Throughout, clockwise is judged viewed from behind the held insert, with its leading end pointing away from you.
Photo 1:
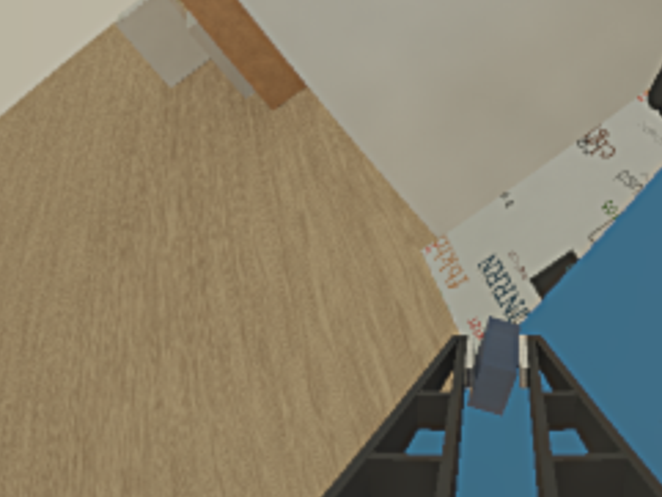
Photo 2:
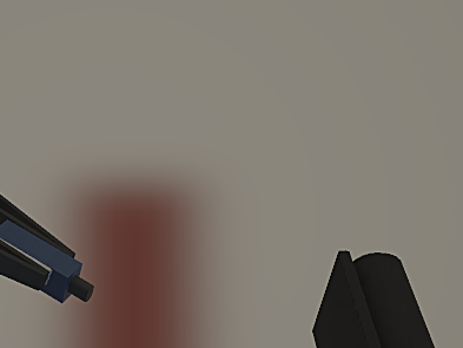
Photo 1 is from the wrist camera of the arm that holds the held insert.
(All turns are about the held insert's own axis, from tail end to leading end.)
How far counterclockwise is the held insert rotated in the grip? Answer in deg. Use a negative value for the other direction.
-17
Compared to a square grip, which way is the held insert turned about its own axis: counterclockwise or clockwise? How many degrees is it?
clockwise, 17°
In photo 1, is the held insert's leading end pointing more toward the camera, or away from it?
away
